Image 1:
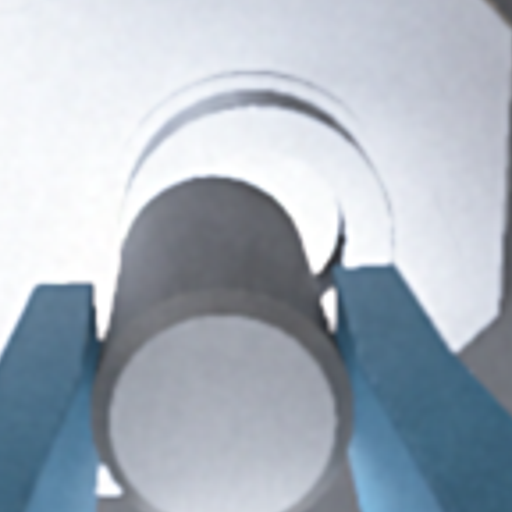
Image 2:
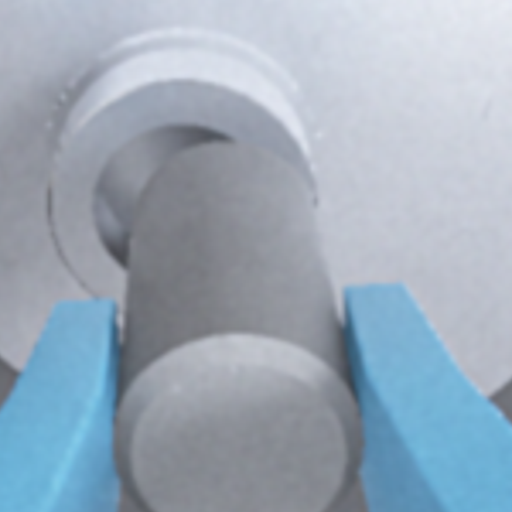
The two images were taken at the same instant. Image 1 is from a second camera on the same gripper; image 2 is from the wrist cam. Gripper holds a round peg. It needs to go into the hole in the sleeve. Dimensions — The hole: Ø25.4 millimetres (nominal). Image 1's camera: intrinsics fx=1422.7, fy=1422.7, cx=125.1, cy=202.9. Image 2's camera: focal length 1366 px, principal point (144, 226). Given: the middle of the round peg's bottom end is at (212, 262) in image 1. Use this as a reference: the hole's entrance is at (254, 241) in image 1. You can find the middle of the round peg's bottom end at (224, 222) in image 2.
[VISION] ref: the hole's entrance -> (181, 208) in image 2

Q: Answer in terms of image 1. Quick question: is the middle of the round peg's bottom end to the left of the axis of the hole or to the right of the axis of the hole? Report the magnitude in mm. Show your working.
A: Tip at (212, 262), hole at (254, 241)
Gap along the axis ≈ 7.2 mm
Pushed straight in, it lands at (212, 248)
Its miss has a component of 42.8 px to the left
Scale that way ≈ 7.28 px/mm
Offset = 42.8 / 7.28 = 5.9 mm
=> 5.9 mm left
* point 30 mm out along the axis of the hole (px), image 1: (266, 306)
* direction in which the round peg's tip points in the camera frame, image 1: [0.04, -0.22, 0.97]
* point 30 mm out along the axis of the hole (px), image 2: (180, 304)
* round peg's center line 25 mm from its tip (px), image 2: (229, 305)
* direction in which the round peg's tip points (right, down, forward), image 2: [0.03, -0.40, 0.92]
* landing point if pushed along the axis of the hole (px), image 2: (223, 202)
